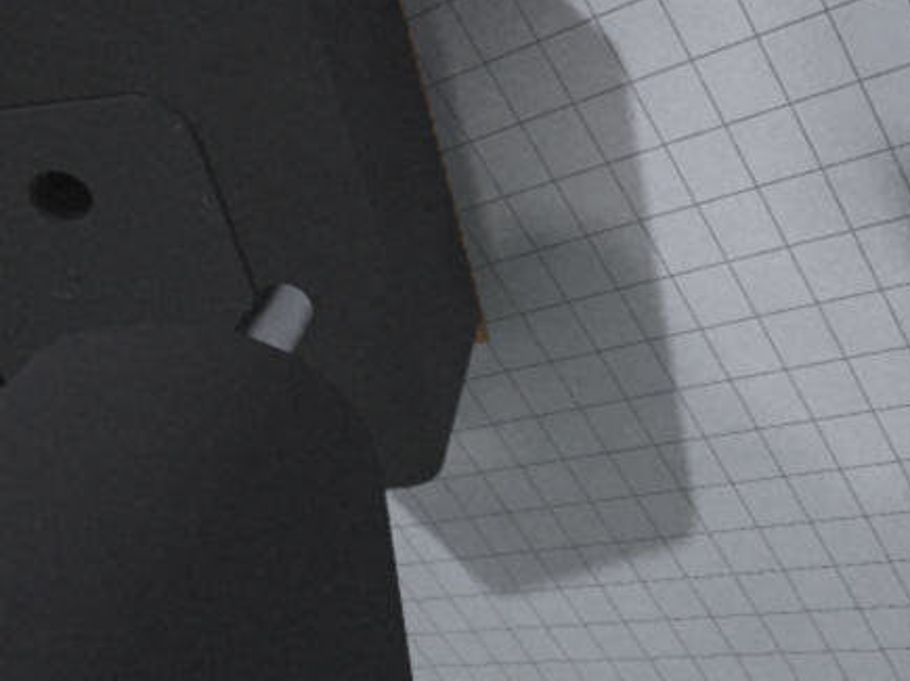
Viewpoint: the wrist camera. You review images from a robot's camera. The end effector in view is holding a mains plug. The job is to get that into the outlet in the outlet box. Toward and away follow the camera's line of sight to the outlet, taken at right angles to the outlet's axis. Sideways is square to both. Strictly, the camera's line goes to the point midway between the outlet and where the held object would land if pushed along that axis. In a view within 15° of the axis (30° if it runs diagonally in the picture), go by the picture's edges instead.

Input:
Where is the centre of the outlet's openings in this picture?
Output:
(98, 277)
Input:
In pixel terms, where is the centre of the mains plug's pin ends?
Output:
(303, 407)
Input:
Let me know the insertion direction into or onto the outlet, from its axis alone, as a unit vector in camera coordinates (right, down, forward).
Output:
[0.00, -0.50, 0.87]
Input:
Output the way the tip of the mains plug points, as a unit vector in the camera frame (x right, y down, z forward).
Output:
[0.01, -0.44, 0.90]
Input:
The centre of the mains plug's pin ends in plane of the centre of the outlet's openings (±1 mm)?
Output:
no
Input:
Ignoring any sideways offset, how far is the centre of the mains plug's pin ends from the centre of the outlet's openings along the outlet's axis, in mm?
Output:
28.0 mm
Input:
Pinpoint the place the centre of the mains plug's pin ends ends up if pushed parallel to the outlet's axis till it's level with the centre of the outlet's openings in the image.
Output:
(383, 223)
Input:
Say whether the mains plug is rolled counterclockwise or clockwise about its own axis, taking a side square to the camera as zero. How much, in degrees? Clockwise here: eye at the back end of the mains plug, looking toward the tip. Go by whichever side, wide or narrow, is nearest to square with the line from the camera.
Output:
counterclockwise, 29 deg
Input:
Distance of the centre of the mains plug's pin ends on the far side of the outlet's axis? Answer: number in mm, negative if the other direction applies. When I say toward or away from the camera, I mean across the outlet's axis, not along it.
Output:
-22.9
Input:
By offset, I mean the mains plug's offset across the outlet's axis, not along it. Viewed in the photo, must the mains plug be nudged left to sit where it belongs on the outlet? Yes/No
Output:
Yes
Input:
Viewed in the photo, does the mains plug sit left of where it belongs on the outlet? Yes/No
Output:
No
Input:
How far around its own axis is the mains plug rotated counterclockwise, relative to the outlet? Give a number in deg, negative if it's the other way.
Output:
-7
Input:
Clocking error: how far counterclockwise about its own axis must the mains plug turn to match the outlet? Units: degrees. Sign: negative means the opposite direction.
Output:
7
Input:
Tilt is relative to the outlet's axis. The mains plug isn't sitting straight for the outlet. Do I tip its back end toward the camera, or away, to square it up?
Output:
Away
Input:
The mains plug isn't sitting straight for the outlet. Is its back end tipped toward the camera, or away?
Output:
Toward
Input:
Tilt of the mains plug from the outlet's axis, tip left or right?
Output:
right
